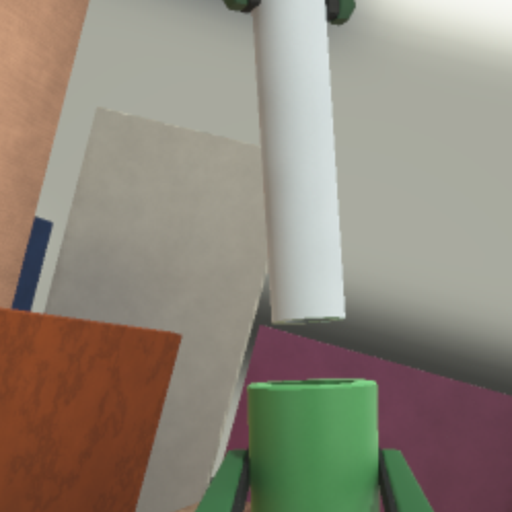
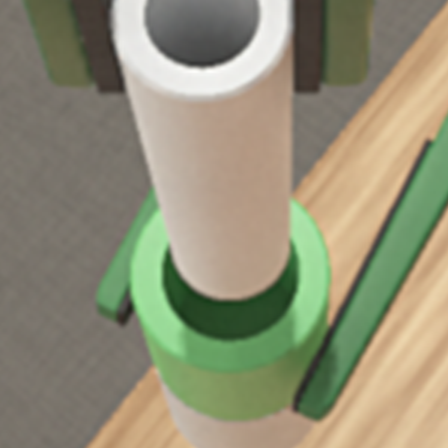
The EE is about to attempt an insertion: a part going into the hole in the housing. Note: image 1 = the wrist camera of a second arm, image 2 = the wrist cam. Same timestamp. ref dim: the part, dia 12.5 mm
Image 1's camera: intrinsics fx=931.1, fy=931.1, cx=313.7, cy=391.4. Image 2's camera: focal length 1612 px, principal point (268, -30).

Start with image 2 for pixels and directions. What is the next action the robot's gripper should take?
Swing the part's tail end 3.9° away from the camera, pivoting on its tip. Then guide it straight in.
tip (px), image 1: (308, 320)
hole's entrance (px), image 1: (311, 382)
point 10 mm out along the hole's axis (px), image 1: (310, 324)
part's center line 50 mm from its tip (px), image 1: (289, 27)
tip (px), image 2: (230, 239)
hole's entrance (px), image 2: (230, 271)
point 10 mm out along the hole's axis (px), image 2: (227, 244)
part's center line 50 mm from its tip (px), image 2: (210, 78)
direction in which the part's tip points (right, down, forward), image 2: [0.01, 0.40, 0.92]
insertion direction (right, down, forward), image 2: [0.02, 0.46, 0.89]
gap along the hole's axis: 10.6 mm
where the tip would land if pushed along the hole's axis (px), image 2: (234, 269)
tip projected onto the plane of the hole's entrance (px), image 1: (310, 382)
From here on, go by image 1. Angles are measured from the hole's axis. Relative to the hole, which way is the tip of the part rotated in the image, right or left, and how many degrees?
Right, 2.1 degrees
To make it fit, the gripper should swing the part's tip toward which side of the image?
Left
